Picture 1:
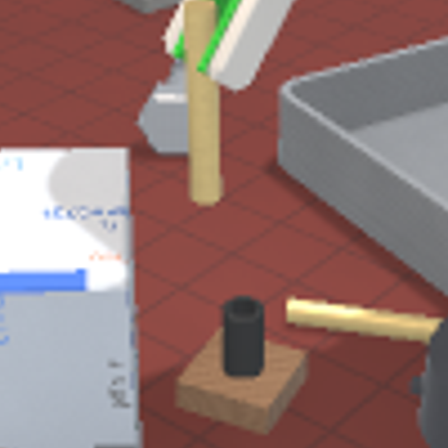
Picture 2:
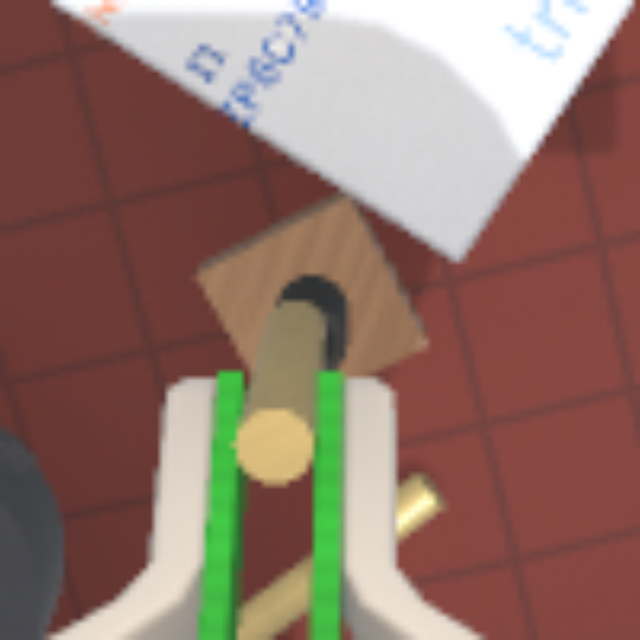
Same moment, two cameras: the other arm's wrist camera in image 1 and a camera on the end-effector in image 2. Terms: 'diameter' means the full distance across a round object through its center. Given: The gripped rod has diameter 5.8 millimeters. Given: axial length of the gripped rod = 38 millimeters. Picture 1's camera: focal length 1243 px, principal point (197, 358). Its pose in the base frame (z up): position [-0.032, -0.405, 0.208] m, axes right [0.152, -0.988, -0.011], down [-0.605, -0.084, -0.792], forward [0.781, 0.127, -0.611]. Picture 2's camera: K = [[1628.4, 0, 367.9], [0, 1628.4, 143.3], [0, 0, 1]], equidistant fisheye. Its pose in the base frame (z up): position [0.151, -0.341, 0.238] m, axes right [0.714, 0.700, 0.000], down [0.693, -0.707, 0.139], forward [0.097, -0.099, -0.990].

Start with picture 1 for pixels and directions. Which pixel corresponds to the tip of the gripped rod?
(206, 196)
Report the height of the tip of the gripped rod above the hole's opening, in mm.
30.0
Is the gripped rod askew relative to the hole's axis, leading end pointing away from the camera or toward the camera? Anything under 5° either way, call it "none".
none
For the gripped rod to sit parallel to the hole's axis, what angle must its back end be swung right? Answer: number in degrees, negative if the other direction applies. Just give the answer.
+1
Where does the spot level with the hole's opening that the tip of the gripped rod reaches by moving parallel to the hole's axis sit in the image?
(207, 322)
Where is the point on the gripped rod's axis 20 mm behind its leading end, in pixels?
(202, 101)
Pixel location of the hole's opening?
(243, 307)
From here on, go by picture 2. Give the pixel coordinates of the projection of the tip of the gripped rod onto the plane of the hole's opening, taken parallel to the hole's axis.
(307, 262)
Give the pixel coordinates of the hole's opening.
(307, 343)
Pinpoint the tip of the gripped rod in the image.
(295, 328)
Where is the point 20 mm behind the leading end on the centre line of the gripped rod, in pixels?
(285, 382)
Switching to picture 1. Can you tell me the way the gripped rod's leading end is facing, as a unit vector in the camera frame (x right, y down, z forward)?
[0.03, 0.78, 0.62]
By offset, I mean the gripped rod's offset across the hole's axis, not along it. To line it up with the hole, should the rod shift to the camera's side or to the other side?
the other side
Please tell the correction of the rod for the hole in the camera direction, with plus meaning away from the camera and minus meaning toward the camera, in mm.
+5.7 mm
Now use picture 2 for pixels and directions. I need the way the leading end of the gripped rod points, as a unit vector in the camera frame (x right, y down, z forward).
[0.00, -0.11, 0.99]
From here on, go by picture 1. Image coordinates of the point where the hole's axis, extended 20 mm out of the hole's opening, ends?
(244, 225)
